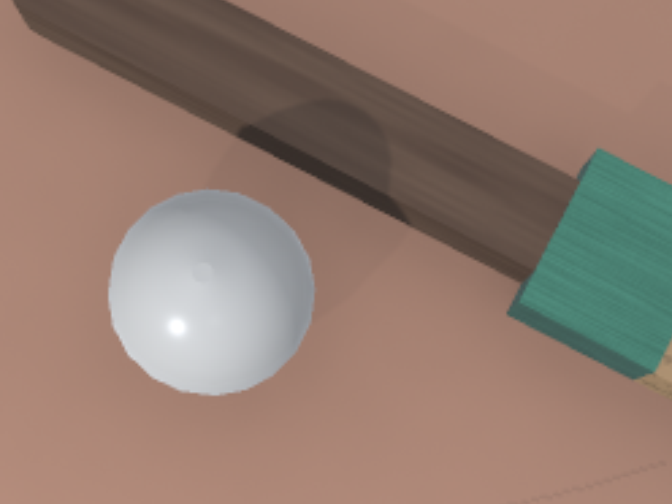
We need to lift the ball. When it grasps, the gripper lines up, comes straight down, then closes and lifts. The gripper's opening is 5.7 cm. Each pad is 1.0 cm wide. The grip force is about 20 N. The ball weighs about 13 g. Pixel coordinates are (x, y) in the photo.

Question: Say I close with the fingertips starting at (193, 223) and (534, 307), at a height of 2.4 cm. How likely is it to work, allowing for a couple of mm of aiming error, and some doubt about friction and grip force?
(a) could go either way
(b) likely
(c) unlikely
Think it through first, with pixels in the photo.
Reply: Way in: a finger hits the ball at (177, 238).
Answer: c
